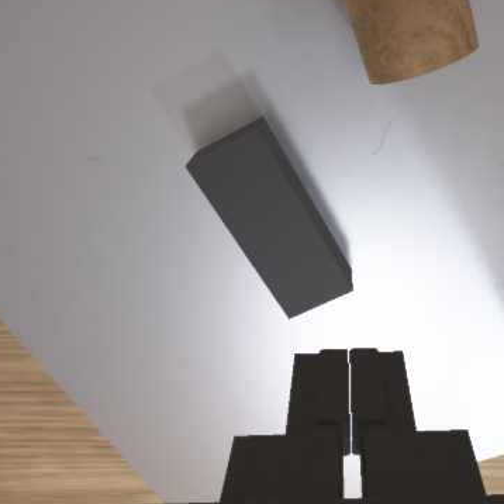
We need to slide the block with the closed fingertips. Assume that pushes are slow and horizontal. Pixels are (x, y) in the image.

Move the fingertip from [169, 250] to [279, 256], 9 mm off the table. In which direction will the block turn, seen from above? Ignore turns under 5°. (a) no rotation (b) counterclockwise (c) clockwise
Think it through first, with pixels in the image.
In the image, it goes mostly right.
The center of mass is at [276, 223].
The push's line passes below the center of mass.
Pushing right, below the center of mass, turns it counterclockwise.
Answer: b
